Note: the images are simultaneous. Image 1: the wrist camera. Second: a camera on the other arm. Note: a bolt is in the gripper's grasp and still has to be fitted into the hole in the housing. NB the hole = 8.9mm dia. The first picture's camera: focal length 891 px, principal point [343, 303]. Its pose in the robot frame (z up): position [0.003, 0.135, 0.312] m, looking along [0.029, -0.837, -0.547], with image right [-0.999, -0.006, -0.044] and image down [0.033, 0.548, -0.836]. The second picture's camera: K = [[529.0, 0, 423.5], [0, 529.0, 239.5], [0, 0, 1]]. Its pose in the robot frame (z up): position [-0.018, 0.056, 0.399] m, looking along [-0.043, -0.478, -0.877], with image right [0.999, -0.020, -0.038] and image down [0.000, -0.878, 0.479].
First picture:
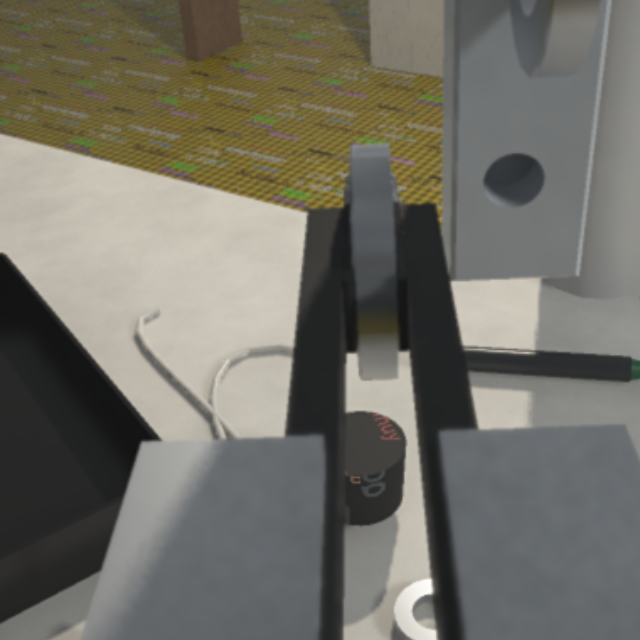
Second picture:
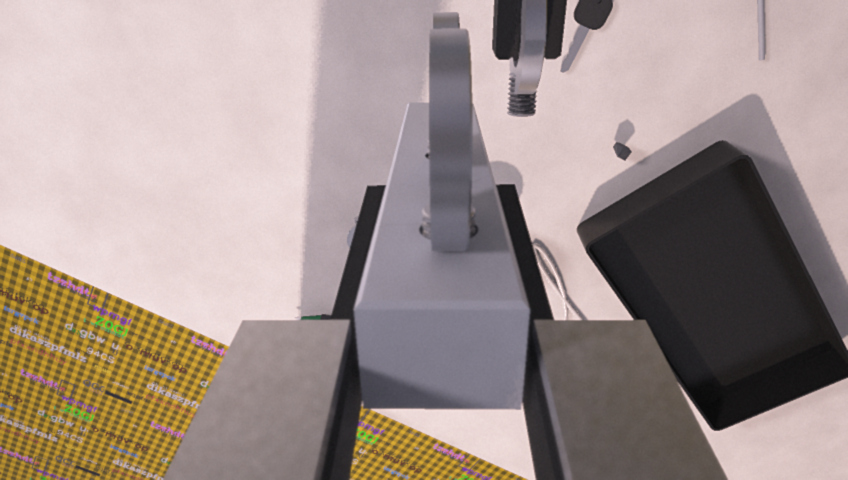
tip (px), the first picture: [370, 186]
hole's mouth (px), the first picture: [513, 181]
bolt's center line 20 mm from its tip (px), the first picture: [373, 261]
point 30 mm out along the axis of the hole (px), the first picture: [552, 300]
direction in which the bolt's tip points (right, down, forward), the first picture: [0.00, -0.58, 0.81]
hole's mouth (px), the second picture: [444, 115]
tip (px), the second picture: [521, 113]
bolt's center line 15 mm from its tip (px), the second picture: [524, 55]
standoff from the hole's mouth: 0.1 mm
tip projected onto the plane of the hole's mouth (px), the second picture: [521, 114]
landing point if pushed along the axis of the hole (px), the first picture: [370, 186]
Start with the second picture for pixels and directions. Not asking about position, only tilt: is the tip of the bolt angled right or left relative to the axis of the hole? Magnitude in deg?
0.0 degrees
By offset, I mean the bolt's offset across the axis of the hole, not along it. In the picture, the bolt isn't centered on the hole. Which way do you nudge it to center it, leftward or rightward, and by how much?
Leftward, 20.8 mm
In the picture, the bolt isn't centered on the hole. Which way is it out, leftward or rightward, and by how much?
Rightward, 20.8 mm
